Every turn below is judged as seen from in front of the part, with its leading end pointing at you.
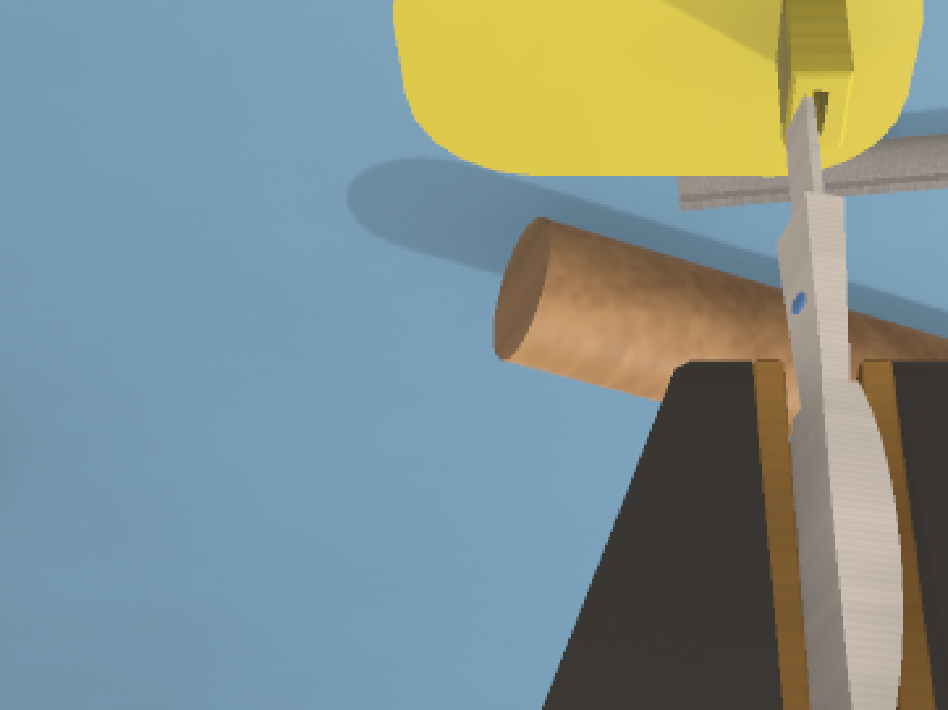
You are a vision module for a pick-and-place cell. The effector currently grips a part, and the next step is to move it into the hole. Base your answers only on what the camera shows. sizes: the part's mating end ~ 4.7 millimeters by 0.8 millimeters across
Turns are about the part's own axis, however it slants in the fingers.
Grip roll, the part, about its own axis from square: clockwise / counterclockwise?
Counterclockwise
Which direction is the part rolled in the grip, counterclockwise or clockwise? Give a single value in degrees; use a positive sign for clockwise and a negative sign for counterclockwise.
-14.5
